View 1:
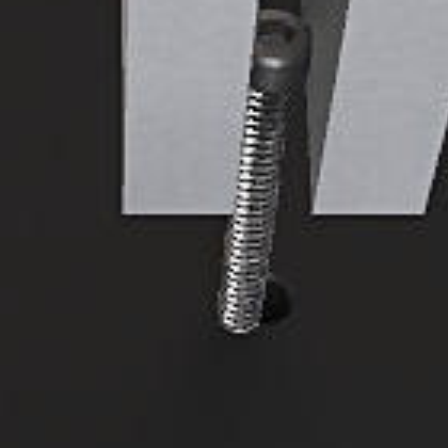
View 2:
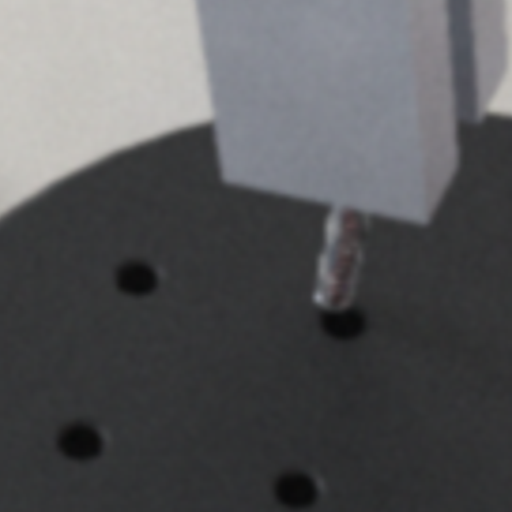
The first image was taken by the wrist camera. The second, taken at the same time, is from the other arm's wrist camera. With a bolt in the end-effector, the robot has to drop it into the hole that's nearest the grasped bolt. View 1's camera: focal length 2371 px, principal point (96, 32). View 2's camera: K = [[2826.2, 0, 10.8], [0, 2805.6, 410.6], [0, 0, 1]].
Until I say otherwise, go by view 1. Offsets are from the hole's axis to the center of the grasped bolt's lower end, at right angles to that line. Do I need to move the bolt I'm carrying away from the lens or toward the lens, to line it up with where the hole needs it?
I need to move it away from the lens.

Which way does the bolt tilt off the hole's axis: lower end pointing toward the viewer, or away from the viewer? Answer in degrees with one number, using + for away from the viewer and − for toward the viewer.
-3

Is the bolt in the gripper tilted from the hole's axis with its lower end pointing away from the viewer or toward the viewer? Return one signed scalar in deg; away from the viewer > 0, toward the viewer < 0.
-3
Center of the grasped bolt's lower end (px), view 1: (239, 316)
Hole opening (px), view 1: (264, 298)
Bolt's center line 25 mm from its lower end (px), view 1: (270, 57)
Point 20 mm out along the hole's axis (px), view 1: (288, 108)
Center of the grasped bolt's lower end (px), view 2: (333, 296)
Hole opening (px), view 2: (344, 320)
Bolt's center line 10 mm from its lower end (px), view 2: (348, 220)
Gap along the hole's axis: 0.2 mm
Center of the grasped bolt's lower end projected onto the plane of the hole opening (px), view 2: (333, 298)
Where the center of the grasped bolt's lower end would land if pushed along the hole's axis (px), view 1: (238, 318)
